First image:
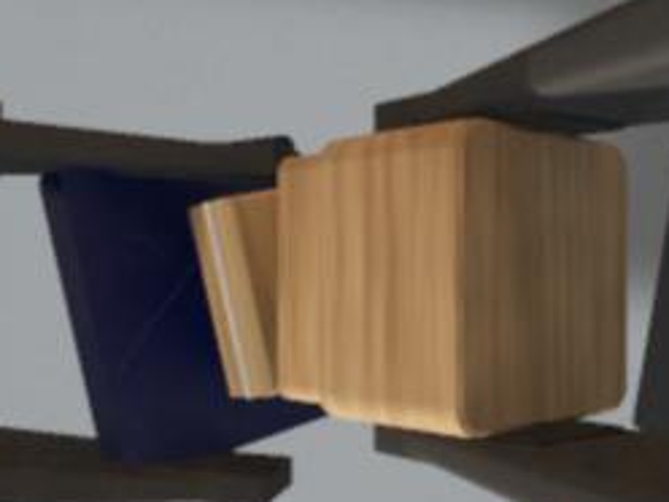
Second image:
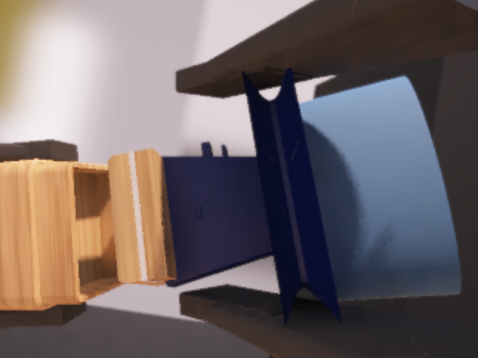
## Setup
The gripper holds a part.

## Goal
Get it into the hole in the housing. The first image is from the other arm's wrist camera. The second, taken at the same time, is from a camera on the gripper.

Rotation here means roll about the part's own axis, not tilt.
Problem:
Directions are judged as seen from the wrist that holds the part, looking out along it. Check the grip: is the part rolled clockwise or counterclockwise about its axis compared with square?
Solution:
Clockwise
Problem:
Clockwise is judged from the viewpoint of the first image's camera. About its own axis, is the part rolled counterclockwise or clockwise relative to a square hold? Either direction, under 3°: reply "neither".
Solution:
Counterclockwise
